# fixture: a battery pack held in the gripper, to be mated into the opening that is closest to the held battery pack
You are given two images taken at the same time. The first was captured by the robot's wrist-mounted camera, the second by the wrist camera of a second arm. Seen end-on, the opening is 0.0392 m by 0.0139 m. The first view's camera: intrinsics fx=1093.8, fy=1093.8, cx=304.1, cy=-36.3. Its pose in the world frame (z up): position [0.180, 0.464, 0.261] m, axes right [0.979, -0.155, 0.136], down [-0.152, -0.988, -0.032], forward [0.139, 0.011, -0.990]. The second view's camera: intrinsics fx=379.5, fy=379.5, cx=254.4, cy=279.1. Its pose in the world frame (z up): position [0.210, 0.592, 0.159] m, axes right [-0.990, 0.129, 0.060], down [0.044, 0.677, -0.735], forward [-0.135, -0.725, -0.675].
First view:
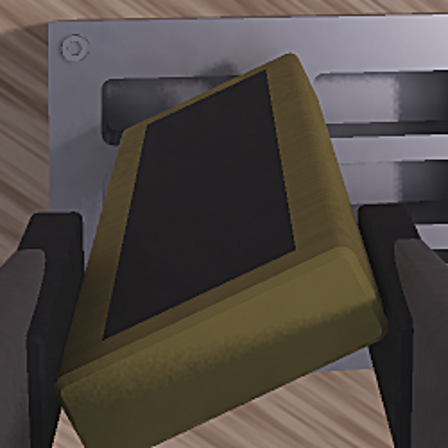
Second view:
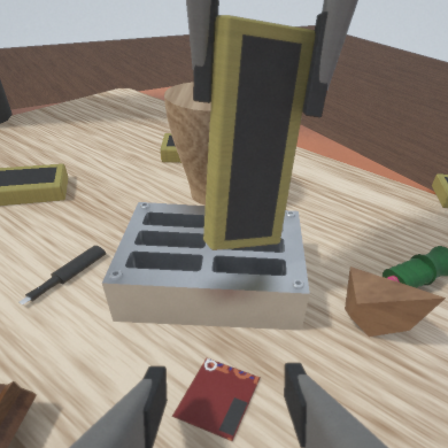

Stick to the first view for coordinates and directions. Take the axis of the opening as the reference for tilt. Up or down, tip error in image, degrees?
Up 11°
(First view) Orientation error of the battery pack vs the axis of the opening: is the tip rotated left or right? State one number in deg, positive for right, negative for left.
+3
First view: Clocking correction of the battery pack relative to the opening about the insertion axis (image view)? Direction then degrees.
CW 25 deg
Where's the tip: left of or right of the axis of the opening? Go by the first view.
Right
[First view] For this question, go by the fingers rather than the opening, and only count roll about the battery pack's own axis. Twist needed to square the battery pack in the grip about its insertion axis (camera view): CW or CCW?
CW
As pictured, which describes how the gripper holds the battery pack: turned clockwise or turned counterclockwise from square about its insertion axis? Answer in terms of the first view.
It's held turned counterclockwise from square.
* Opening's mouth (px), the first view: (195, 109)
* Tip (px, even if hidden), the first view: (220, 118)
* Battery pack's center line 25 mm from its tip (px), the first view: (221, 161)
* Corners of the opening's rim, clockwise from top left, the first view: (101, 79), (287, 74), (288, 139), (101, 146)
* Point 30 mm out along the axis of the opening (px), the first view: (202, 126)
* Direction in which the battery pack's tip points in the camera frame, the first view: [-0.08, -0.16, 0.98]
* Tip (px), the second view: (242, 242)
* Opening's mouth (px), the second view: (249, 265)
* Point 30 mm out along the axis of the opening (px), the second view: (252, 217)
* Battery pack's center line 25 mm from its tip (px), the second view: (247, 194)
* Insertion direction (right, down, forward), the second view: [-0.06, 0.74, 0.68]
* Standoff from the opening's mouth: 15 mm
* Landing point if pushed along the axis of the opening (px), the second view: (241, 264)
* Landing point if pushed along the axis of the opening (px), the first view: (216, 110)
